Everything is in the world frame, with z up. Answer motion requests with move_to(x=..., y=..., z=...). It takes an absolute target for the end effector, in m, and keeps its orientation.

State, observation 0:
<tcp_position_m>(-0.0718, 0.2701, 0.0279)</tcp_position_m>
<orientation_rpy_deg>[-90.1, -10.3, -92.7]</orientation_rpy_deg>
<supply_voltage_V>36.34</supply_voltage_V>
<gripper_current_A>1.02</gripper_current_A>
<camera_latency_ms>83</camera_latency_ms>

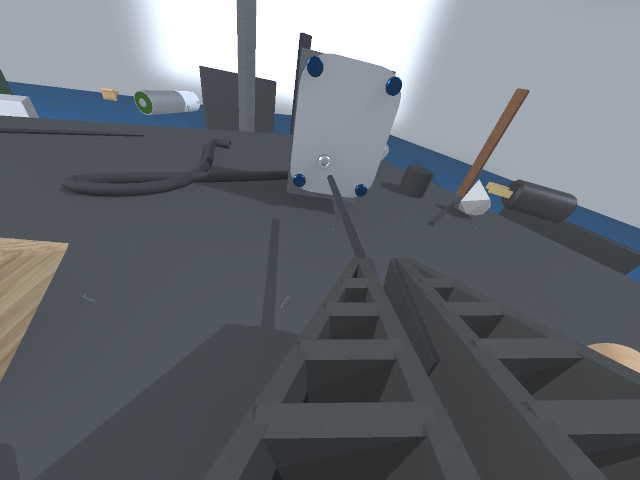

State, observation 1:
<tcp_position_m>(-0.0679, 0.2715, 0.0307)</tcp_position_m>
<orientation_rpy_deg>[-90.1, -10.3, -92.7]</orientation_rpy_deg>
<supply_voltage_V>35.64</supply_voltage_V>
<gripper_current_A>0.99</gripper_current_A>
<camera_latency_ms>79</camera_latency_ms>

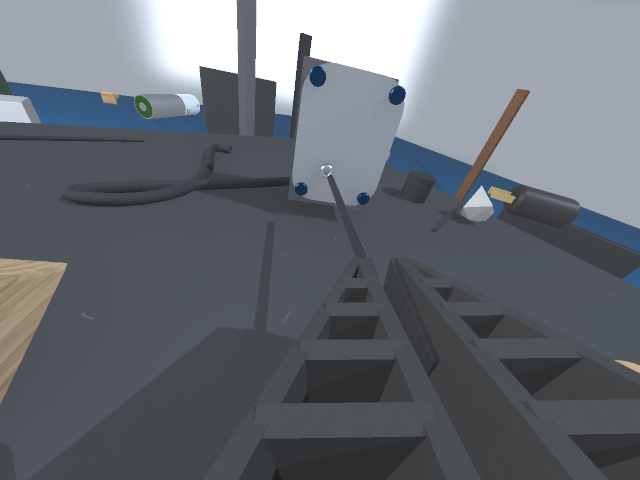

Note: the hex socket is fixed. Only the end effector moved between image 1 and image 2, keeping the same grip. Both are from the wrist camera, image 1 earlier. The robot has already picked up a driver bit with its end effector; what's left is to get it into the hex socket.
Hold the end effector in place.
move_to(x=-0.0679, y=0.2715, z=0.0307)
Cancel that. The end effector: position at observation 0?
(-0.0718, 0.2701, 0.0279)
